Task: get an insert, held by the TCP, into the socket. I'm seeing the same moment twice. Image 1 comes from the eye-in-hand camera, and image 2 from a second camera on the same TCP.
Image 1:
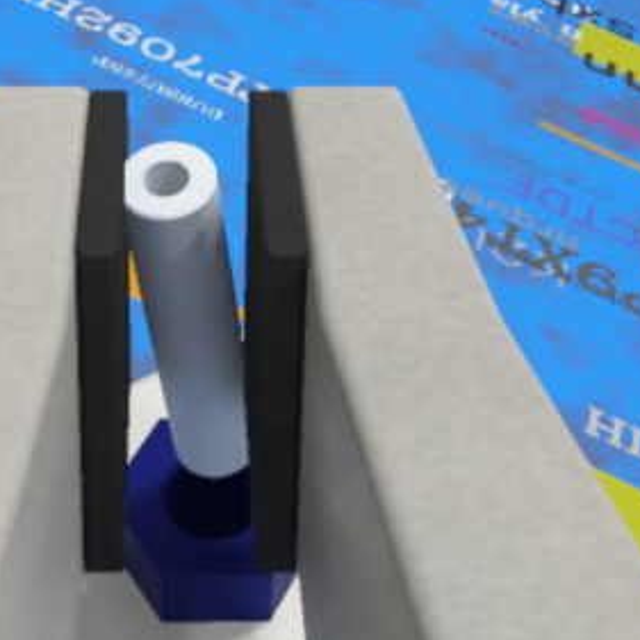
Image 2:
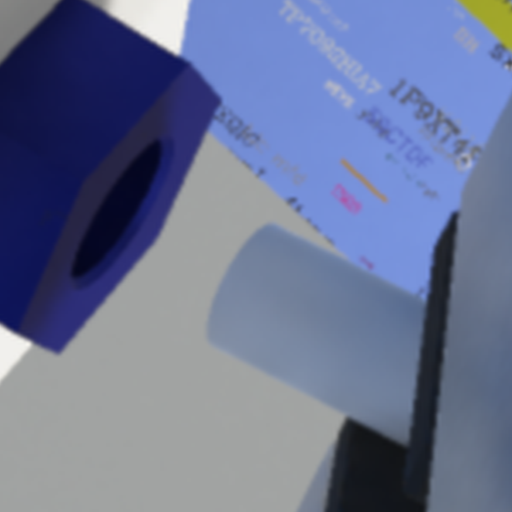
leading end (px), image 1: (216,439)
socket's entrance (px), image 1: (214,493)
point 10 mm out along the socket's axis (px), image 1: (216,411)
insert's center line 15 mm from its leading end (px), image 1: (193,318)
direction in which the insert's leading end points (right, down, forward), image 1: [0.12, 0.67, 0.73]
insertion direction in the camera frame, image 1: [0.00, 0.72, 0.69]
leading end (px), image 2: (244,285)
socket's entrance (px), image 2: (123,212)
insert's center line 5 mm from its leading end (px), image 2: (340,334)
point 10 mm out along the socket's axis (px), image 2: (312,328)
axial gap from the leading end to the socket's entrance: 6.3 mm
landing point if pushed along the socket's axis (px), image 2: (125,212)
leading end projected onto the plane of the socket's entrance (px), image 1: (214,490)
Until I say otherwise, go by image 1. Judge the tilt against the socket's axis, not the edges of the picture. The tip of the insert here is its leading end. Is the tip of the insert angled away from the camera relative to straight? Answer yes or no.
yes
